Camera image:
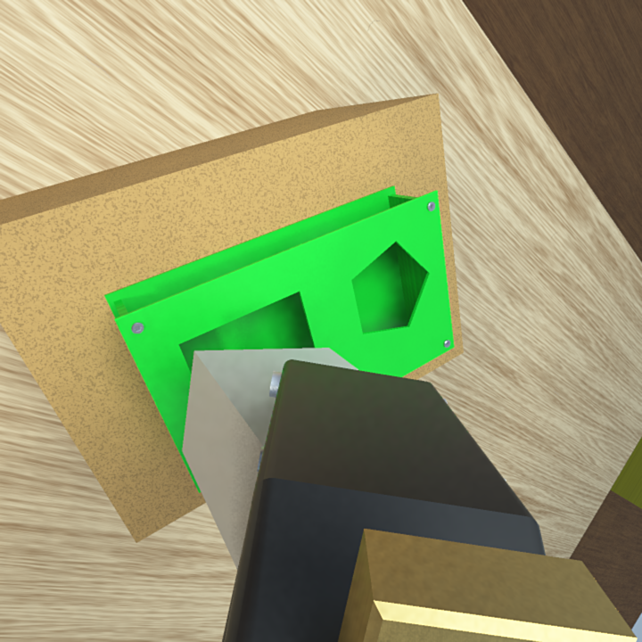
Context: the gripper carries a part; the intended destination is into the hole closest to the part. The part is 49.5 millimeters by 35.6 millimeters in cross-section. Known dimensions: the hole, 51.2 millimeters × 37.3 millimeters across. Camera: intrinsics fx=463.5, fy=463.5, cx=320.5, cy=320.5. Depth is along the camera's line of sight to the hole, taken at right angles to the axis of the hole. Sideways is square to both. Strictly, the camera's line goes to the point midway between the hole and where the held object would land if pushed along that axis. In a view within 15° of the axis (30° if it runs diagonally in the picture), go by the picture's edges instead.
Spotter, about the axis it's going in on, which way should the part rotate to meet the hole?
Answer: Counterclockwise
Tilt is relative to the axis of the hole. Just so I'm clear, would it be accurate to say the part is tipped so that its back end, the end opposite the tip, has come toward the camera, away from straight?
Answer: No
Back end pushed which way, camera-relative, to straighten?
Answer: Toward the camera.
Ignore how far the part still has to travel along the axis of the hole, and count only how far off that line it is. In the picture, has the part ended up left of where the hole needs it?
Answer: Yes
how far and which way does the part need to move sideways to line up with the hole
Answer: 9.2 mm right
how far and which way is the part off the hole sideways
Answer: 9.2 mm left
